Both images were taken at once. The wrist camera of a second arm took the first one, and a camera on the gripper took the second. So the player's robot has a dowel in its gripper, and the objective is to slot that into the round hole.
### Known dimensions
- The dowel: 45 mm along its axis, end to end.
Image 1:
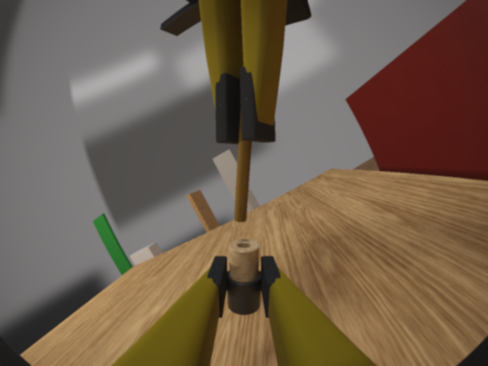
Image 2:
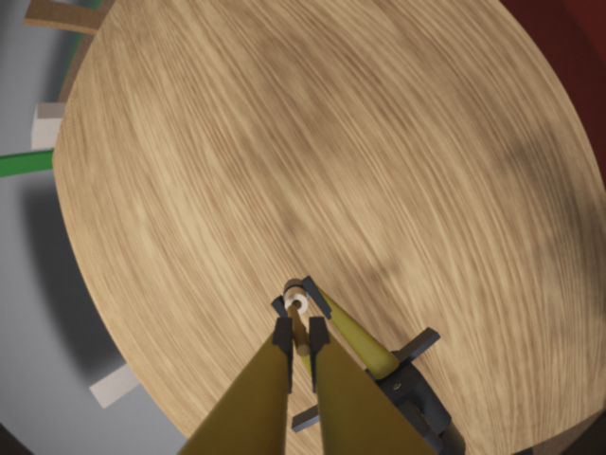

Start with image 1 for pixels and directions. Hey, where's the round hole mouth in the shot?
(244, 244)

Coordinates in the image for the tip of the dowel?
(240, 220)

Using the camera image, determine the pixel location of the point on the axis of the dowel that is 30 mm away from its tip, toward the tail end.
(244, 147)

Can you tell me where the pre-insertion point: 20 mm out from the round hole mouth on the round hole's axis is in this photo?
(244, 198)

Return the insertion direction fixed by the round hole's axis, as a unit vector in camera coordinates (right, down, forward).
[0.00, 0.99, 0.13]

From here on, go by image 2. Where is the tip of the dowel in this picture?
(292, 309)

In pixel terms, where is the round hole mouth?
(296, 304)

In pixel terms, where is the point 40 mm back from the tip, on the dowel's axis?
(301, 344)

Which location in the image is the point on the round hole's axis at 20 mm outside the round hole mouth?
(297, 317)

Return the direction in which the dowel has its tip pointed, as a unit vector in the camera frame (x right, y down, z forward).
[-0.13, 0.00, 0.99]

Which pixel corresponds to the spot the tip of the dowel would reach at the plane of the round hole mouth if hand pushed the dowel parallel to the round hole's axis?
(291, 303)

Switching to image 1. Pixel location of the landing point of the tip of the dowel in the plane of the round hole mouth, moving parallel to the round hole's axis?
(240, 242)

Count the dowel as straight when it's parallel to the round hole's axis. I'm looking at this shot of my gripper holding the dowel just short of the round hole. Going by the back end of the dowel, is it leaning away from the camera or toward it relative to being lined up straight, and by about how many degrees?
Toward the camera, 2°

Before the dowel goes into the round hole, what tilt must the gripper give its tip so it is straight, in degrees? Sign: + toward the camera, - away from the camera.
+2°

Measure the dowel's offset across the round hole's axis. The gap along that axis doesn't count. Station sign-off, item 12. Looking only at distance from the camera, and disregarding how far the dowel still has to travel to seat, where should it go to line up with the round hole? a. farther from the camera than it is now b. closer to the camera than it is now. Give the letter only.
b

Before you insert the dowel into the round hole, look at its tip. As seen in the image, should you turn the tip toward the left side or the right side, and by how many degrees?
The right side, 4 degrees

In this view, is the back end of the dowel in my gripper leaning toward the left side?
No
